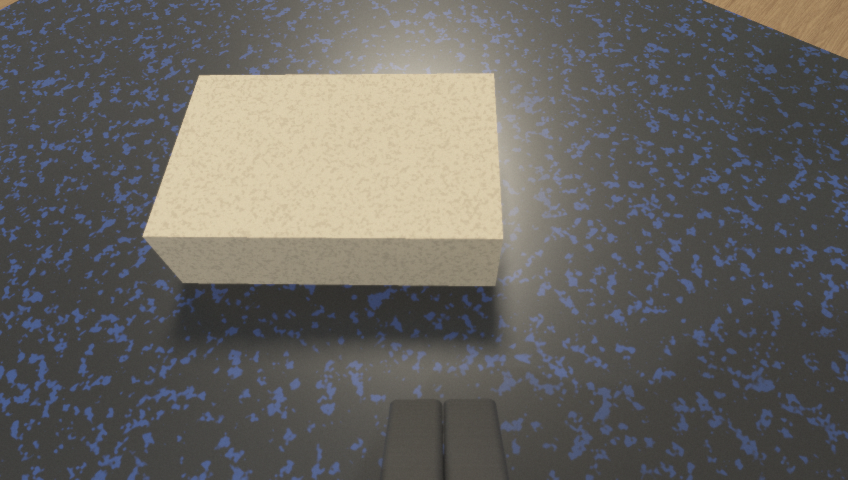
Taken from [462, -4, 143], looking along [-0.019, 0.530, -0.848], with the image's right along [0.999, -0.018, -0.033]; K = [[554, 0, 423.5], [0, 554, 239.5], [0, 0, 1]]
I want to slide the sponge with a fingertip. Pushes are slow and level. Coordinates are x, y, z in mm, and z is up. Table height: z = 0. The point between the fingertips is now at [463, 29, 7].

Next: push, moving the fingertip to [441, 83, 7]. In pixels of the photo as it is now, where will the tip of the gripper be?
[362, 235]

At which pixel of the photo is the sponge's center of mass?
[341, 176]

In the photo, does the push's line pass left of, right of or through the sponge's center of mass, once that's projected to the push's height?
Through it

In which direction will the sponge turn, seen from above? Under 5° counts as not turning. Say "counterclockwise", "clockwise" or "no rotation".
no rotation

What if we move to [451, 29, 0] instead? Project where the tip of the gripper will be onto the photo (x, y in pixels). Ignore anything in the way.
[395, 429]

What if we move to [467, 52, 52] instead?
[460, 240]
